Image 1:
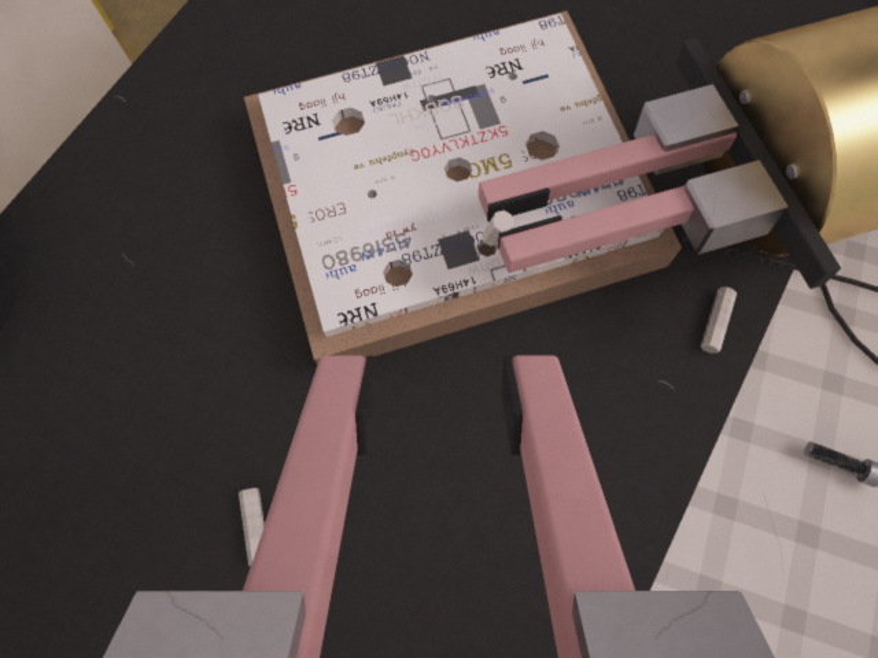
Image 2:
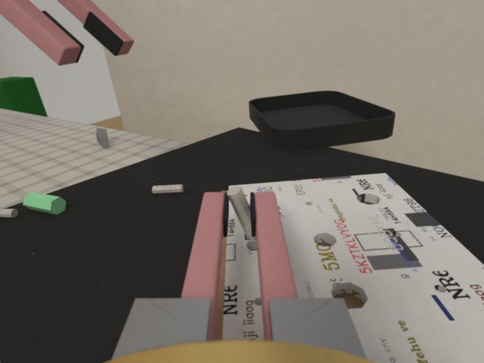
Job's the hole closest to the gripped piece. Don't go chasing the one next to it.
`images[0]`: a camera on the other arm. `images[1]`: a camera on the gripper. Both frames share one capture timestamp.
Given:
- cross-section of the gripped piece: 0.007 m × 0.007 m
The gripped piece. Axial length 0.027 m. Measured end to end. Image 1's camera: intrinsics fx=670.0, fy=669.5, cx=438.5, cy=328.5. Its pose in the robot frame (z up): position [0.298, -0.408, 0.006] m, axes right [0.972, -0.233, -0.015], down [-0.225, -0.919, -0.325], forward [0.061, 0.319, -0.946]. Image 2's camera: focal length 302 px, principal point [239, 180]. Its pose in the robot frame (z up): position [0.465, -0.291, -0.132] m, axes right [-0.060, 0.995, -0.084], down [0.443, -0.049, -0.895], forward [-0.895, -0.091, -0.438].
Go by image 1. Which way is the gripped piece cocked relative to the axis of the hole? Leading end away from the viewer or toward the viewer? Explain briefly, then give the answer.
Leading end at [491, 236]
20 mm back along its center line: [499, 225]
If it were straight, that would be at [494, 210]
The difference has a component of 13.1 px toward the viewer
At about 2.54 px/mm, that's 13.1 / 2.54 = 5.2 mm
Its upper end leans asin(5.2 / 20) = 15° that way, so its leading end points away from the viewer
So: away
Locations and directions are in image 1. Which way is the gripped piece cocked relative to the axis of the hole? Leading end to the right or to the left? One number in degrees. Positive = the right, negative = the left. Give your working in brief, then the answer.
Leading end at [491, 236]
20 mm back along its center line: [499, 225]
If it were straight, that would be at [494, 210]
The difference has a component of 6.5 px to the right
At about 2.86 px/mm, that's 6.5 / 2.86 = 2.3 mm
Its upper end leans asin(2.3 / 20) = 7° that way, so its leading end points to the left
So: -7
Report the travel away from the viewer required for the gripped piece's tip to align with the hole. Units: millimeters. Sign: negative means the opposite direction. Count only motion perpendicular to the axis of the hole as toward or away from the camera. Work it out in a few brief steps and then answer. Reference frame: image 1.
Image 1: leading end at [491, 236], hole at [487, 246]
Image 2: leading end at [253, 234], hole at [254, 244]
Let g be the gap along the axis, d the offset away from image 1's camera, and s the offset to the right in image 1
s ≈ 1.1 mm
In image 1 it looks 3.9 mm out along the axis: 0.44 g + 0.9 d = 3.9
In image 2 it looks 4.9 mm out along the axis: 0.79 g - 0.26 d - 0.56 s = 4.9
Solving: g = 7.2 mm, d = 0.8 mm
So: -0.8
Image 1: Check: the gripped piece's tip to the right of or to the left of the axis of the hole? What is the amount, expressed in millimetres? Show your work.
Leading end at [491, 236], hole at [487, 246]
Gap along the axis ≈ 7.3 mm
Pushed straight in, it lands at [490, 245]
Its miss has a component of 2.8 px to the right
Scale that way ≈ 2.57 px/mm
Offset = 2.8 / 2.57 = 1.1 mm
So: right, 1.1 mm
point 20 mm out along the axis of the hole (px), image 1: [490, 222]
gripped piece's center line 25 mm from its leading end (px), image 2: [235, 193]
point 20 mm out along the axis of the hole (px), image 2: [251, 212]
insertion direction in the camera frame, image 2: [0.08, 0.90, 0.44]
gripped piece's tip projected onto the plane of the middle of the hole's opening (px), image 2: [254, 246]
